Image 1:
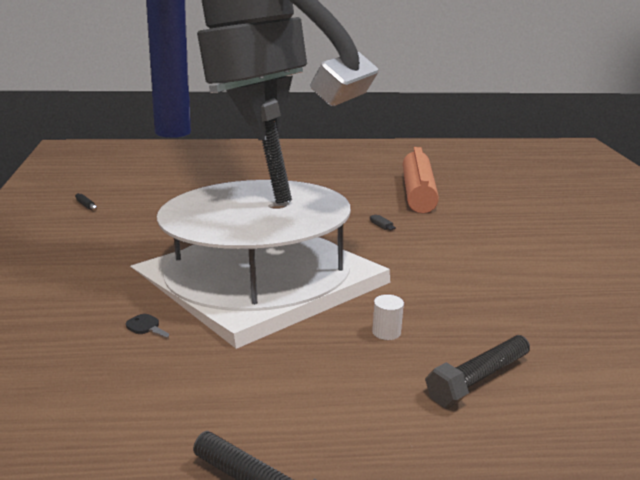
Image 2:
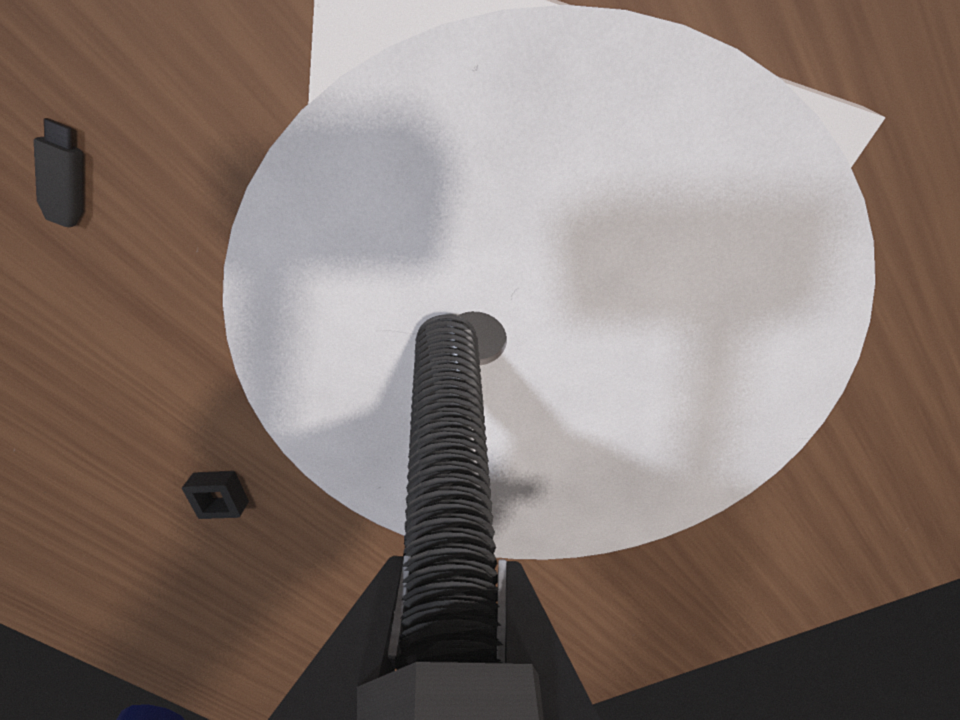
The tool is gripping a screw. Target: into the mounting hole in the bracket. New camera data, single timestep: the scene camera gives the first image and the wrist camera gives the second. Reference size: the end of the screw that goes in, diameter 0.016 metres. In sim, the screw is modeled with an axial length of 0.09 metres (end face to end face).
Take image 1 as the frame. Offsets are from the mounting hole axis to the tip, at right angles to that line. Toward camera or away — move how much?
4.5 mm toward the camera.
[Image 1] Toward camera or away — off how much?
4.5 mm away from the camera.
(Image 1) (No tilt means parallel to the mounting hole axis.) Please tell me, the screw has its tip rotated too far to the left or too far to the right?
Too far to the right.
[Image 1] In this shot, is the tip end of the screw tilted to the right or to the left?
It's tilted to the right.
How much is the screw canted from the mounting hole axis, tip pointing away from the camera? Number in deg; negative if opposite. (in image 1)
0
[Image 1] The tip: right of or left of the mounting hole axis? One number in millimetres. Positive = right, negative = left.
+5.8
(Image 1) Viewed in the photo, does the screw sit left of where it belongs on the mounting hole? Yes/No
No
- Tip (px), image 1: (284, 201)
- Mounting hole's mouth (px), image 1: (277, 205)
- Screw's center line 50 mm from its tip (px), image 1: (272, 147)
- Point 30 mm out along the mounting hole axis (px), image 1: (276, 173)
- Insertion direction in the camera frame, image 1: [0.02, 0.93, 0.37]
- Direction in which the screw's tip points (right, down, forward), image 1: [0.19, 0.91, 0.38]
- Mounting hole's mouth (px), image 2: (474, 339)
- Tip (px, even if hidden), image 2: (446, 337)
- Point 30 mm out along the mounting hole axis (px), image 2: (466, 415)
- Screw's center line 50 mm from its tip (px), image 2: (449, 515)
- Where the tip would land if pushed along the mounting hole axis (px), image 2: (447, 332)
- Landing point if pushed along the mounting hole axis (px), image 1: (284, 203)
